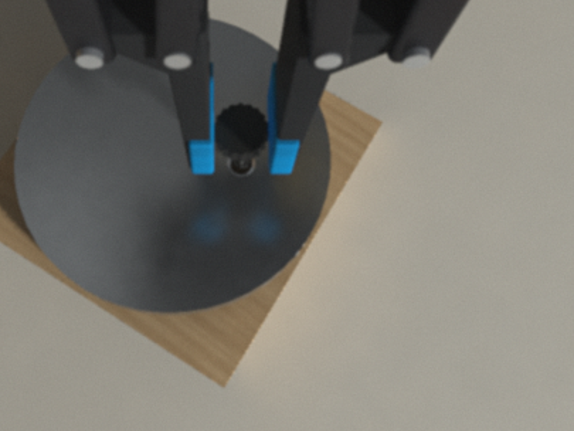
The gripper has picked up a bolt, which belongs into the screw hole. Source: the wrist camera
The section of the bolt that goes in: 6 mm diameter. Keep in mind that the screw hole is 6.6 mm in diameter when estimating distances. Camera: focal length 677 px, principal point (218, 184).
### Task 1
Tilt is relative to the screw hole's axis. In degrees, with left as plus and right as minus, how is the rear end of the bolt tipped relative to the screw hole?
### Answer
+3°
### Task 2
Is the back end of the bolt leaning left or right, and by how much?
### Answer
Left, 3°
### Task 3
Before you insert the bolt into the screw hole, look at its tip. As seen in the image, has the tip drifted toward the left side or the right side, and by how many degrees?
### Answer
The right side, 3 degrees
